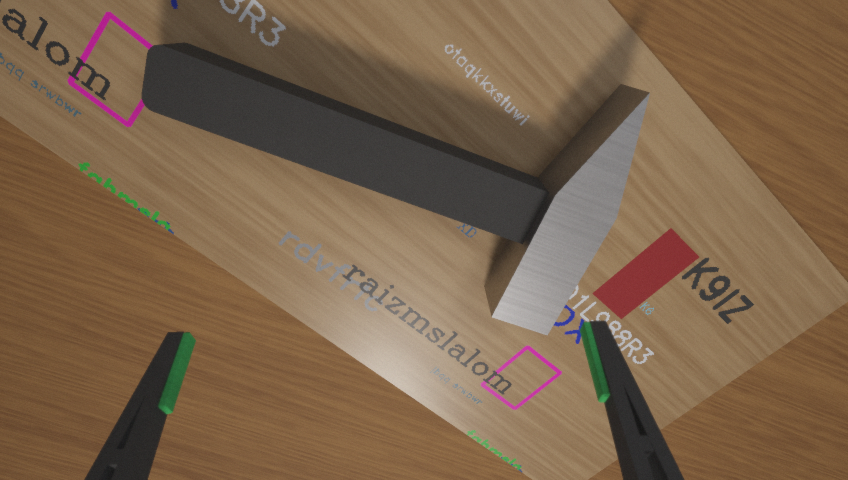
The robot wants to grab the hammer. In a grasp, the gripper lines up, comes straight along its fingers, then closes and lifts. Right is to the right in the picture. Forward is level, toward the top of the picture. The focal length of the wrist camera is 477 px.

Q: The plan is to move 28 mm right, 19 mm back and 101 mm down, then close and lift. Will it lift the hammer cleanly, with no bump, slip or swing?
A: No.

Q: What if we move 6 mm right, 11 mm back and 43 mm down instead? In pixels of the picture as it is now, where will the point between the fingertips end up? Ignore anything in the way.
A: (414, 281)

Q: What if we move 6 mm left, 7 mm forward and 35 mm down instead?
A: (373, 244)
